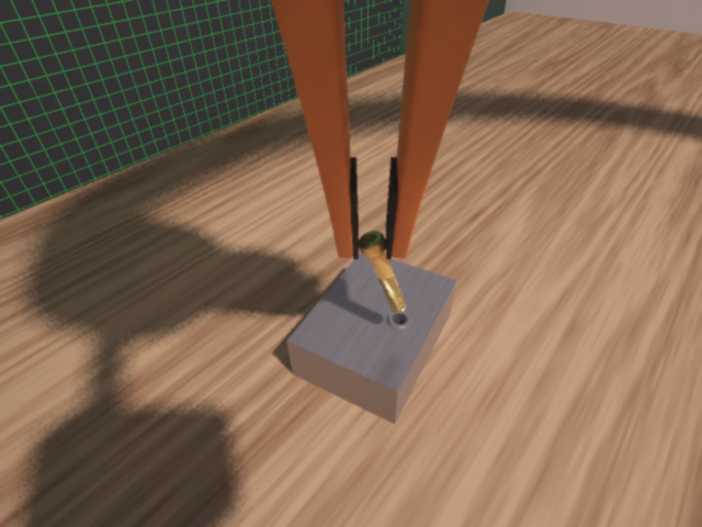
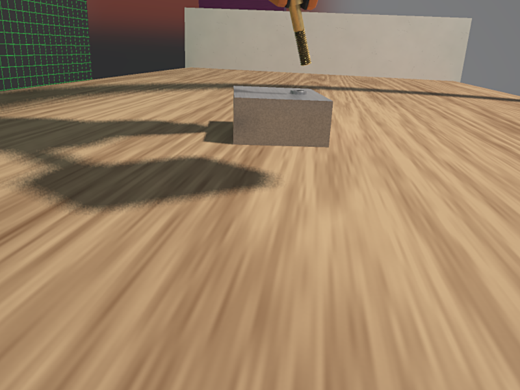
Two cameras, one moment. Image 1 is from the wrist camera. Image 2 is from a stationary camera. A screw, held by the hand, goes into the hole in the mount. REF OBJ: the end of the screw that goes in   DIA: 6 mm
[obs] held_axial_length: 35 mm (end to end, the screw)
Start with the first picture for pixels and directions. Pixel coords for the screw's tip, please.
(399, 307)
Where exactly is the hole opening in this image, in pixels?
(399, 318)
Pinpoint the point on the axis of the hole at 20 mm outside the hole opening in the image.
(402, 284)
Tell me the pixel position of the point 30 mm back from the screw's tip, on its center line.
(374, 248)
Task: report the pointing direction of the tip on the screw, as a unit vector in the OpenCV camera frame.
[0.35, 0.72, 0.60]
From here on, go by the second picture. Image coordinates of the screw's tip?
(306, 64)
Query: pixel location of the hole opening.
(298, 90)
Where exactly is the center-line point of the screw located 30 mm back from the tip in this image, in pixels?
(294, 5)
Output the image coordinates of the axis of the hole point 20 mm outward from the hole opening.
(301, 53)
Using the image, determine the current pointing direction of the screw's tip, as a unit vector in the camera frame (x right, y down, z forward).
[0.25, 0.86, 0.46]
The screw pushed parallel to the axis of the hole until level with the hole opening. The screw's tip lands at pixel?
(304, 91)
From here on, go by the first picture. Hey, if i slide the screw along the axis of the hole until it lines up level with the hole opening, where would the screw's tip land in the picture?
(397, 331)
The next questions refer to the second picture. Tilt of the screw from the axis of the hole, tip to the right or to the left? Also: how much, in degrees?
Right, 15.8 deg
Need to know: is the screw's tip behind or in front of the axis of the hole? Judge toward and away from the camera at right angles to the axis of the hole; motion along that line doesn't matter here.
In front
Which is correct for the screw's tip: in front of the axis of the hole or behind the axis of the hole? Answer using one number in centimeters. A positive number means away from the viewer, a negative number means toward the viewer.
-0.63
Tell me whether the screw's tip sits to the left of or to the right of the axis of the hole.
Right
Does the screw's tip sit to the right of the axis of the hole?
Yes
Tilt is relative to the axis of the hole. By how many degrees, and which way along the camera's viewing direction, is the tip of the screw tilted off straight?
11.0° away from the camera
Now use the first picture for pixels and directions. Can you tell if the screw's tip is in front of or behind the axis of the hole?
In front
